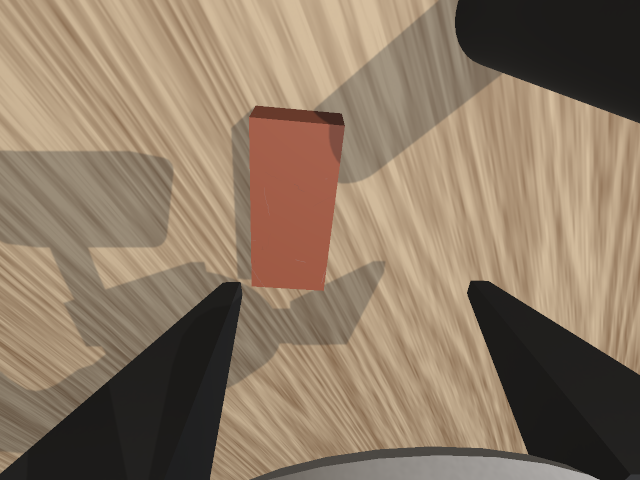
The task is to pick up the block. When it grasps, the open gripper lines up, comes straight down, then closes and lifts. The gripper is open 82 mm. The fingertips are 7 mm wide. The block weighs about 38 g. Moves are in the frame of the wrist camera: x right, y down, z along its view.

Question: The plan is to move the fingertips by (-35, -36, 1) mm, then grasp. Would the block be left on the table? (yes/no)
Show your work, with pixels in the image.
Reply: Open fingertips: (145, 188) and (372, 188)
Their height above the table: 24 mm
Way in: clear.
Between the pads: nothing. They close 7 mm short of it.
Answer: yes

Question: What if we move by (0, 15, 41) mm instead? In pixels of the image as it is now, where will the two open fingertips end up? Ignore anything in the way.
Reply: (260, 307) and (433, 305)

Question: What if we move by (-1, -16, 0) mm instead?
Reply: (239, 241) and (467, 241)

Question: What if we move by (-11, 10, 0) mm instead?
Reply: (210, 315) and (438, 314)
